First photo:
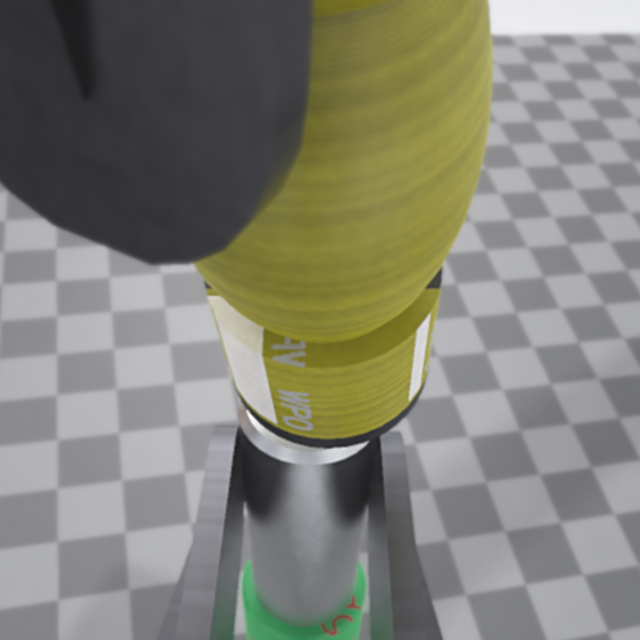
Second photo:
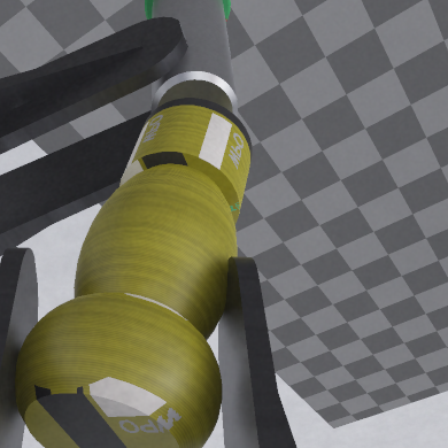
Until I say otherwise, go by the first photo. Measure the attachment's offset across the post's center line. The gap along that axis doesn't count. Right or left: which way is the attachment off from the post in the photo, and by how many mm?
Right, 2.0 mm
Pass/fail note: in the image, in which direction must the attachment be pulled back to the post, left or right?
Left
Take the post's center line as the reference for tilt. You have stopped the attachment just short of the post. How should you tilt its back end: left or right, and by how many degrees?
Right, 4°
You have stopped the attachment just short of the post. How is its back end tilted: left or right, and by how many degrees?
Left, 4°
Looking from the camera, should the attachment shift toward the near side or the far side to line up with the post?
Far side
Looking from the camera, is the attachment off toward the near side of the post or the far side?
Near side
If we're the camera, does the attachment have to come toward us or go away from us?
away from us
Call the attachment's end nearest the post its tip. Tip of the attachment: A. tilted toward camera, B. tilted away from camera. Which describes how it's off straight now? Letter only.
B
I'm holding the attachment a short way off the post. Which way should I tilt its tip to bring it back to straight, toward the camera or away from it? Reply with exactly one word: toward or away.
toward
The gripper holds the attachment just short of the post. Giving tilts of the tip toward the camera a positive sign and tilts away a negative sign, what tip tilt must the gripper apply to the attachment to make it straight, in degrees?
+13°
